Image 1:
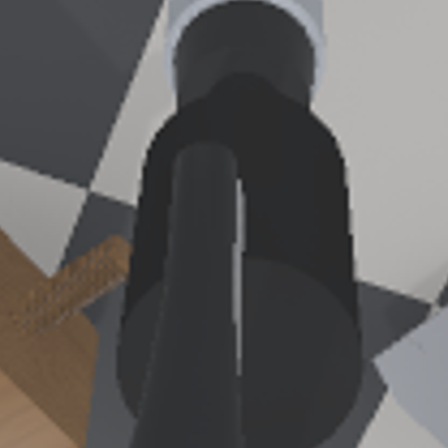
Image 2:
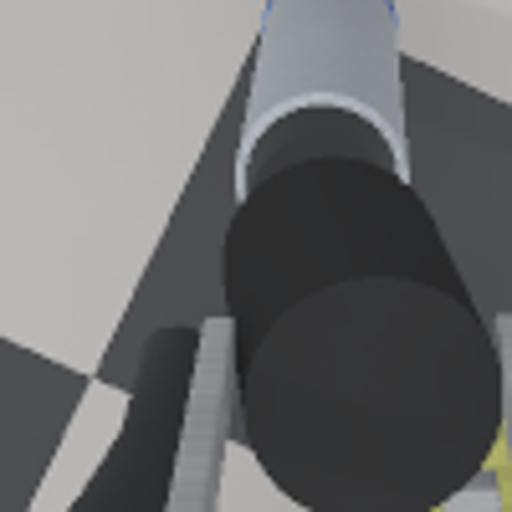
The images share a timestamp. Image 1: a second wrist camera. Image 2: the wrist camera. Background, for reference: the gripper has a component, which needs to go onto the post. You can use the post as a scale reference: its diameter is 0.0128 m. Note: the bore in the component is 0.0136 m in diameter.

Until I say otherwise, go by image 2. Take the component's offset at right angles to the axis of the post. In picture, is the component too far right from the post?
Yes
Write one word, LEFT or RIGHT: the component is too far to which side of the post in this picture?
RIGHT
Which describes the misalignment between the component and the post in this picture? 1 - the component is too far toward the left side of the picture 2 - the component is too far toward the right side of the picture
2
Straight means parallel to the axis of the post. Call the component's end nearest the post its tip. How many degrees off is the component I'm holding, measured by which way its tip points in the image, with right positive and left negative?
-5.6°
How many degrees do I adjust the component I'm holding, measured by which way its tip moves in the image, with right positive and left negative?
5.6°
